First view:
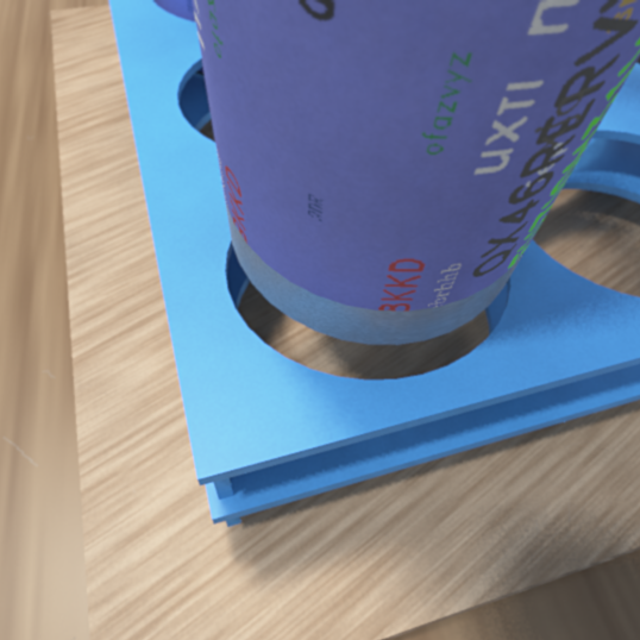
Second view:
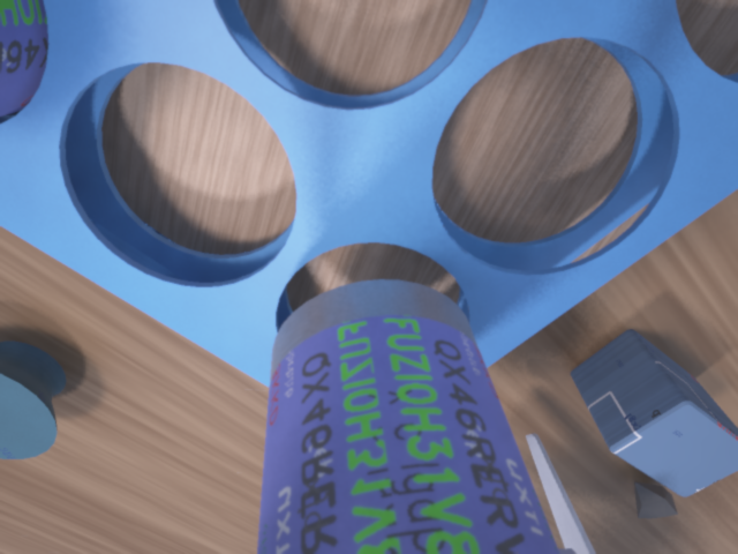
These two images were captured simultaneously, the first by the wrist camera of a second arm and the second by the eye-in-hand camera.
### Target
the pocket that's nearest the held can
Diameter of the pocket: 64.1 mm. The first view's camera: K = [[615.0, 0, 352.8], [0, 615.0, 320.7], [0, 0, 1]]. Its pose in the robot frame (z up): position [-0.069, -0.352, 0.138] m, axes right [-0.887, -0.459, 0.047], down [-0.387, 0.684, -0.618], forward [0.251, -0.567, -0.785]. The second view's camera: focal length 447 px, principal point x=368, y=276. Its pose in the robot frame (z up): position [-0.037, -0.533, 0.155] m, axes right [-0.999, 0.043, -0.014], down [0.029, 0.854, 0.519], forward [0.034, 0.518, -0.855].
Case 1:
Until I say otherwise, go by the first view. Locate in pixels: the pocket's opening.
x=368, y=260
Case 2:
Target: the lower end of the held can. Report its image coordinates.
x=374, y=219
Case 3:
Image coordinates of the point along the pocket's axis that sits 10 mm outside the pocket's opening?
x=371, y=227
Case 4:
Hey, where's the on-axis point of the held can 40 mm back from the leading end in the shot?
x=404, y=62
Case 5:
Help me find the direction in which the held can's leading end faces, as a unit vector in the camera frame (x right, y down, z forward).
[-0.08, 0.46, 0.88]
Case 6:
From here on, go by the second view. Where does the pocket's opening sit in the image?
x=372, y=329
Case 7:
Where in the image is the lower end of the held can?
x=372, y=351
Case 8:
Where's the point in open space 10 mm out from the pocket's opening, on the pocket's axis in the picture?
x=372, y=348
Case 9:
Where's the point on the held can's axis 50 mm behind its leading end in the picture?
x=399, y=523
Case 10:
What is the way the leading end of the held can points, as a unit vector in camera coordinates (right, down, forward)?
[-0.11, -0.63, 0.77]
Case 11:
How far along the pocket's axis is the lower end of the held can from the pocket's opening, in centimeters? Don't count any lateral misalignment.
1.19 cm
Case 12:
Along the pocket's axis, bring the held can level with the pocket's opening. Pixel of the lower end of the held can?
x=372, y=327
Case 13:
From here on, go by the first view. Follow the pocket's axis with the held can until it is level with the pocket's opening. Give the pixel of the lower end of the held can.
x=370, y=258
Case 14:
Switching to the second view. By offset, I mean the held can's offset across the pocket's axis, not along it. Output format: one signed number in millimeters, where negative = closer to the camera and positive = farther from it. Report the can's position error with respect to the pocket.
-0.7
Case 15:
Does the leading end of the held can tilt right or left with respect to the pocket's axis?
left
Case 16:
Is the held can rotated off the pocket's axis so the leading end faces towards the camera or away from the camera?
towards
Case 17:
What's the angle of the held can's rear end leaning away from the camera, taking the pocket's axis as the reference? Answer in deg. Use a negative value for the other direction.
+8
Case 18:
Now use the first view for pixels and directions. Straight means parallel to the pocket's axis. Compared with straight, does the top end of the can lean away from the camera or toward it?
toward
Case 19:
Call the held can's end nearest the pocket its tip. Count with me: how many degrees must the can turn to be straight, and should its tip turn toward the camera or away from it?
11 degrees, toward the camera.
